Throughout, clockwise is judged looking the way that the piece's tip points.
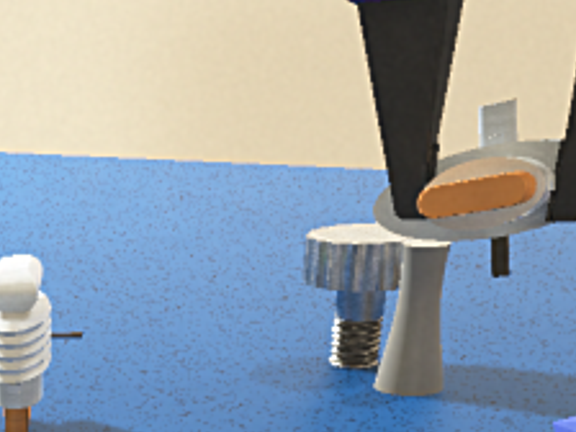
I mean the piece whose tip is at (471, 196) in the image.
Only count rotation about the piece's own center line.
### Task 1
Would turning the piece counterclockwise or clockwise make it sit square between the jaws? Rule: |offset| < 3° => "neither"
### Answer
counterclockwise
